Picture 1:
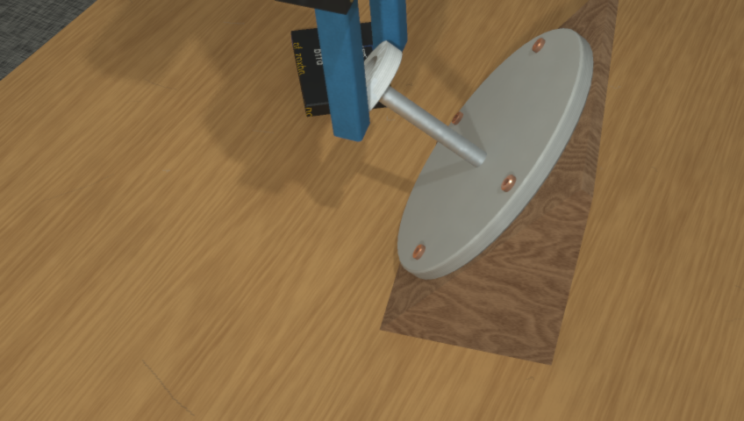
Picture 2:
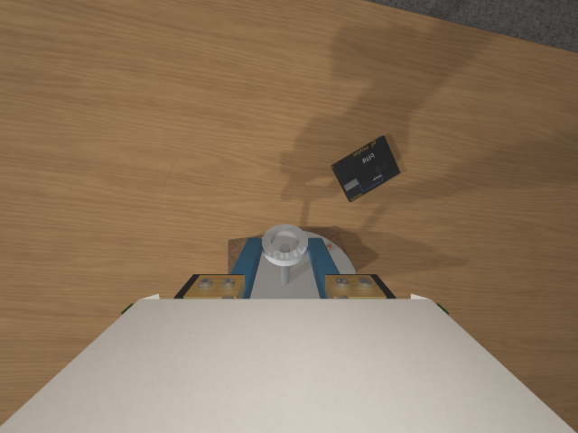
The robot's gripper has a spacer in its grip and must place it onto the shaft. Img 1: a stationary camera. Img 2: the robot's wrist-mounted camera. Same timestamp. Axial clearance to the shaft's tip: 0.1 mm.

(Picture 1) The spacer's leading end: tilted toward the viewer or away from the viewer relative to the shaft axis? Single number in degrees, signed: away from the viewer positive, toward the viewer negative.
0.0
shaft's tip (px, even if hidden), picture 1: (376, 88)
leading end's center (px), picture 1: (376, 88)
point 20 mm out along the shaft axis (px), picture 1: (328, 55)
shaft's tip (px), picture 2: (284, 247)
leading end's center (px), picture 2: (284, 247)
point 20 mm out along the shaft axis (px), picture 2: (284, 227)
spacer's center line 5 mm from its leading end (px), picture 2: (284, 242)
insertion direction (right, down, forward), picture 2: [0.00, 0.71, 0.70]
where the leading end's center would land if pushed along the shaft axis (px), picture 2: (284, 247)
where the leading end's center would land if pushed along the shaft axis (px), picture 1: (376, 88)
